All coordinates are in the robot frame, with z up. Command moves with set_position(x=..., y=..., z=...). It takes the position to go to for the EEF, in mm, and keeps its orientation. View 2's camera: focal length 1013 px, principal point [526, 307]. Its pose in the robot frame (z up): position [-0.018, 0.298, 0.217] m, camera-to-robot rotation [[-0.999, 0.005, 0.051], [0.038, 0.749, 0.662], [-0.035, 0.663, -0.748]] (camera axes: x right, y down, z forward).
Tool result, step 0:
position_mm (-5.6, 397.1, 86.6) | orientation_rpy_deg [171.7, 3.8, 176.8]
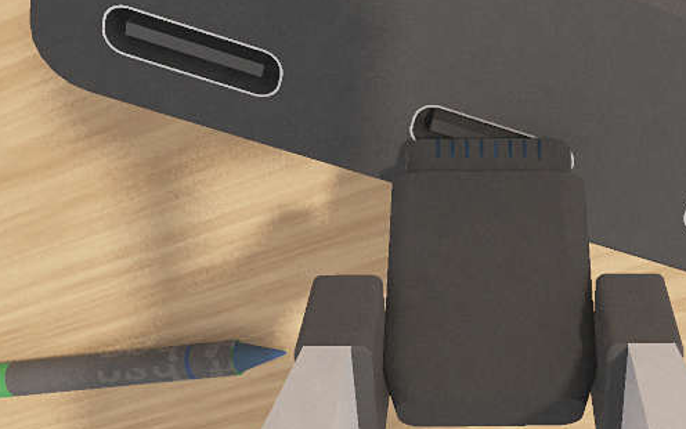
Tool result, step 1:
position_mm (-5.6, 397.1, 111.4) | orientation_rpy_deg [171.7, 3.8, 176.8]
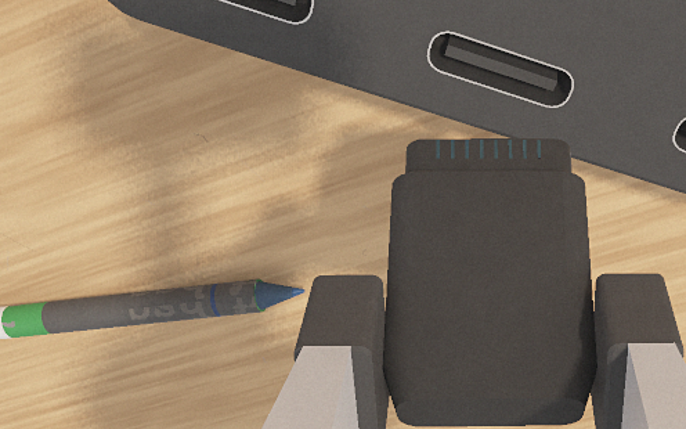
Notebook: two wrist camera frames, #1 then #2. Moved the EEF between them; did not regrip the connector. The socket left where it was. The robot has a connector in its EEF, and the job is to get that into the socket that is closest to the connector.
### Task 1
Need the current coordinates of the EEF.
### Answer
(-5.6, 397.1, 111.4)
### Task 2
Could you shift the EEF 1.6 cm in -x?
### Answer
set_position(x=-21.6, y=397.1, z=111.4)
